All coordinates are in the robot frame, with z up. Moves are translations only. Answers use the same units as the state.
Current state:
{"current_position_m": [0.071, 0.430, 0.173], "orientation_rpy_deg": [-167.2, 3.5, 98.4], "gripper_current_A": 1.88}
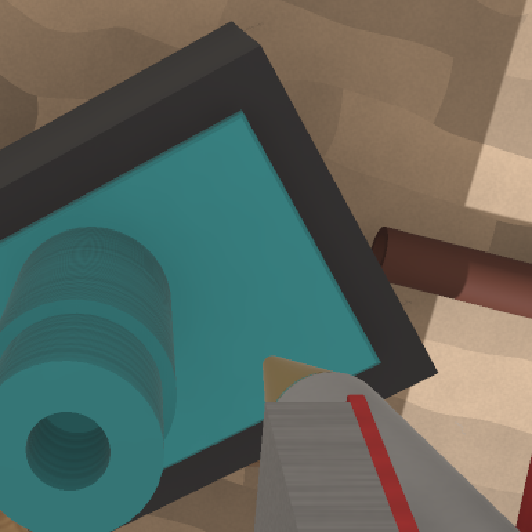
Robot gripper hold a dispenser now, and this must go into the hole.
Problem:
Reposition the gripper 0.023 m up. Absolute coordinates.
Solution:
[0.071, 0.430, 0.196]

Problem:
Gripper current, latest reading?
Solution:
1.88 A
